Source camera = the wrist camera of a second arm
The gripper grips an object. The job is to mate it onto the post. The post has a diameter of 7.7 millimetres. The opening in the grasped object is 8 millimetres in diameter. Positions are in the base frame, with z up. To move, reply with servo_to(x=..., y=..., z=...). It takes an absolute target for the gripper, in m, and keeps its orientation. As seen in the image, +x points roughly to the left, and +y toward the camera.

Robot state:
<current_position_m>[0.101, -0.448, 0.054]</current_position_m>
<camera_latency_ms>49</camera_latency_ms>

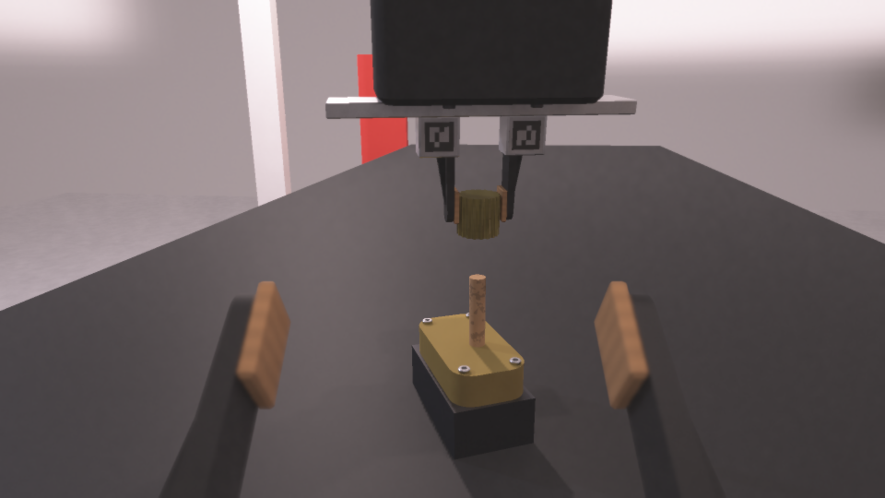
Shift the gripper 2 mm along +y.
servo_to(x=0.101, y=-0.446, z=0.054)
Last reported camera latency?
49 ms
